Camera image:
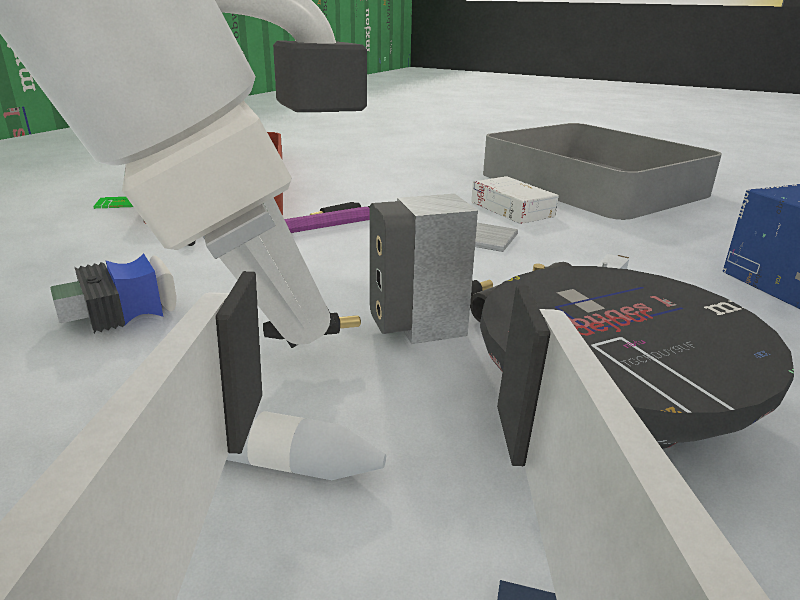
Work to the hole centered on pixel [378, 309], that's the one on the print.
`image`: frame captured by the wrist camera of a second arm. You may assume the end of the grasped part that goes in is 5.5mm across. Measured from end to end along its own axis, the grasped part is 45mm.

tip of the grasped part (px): (359, 320)
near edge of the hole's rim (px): (380, 309)
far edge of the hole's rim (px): (377, 310)
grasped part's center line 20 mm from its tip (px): (318, 324)
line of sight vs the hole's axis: 76.1 deg
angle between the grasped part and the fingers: 61.1 deg
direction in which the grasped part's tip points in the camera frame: [0.93, -0.08, 0.36]
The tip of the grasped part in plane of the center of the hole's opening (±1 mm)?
no
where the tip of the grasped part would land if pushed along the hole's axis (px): (383, 317)
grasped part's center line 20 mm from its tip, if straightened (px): (317, 326)
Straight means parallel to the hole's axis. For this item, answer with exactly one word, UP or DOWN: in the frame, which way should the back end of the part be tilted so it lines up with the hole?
DOWN
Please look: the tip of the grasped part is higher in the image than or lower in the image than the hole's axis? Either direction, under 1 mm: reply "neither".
lower
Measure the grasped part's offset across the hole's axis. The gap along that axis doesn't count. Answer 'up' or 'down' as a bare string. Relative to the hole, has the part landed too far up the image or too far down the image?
down
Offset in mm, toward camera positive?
8 mm
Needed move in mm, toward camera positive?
-8 mm
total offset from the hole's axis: 9 mm
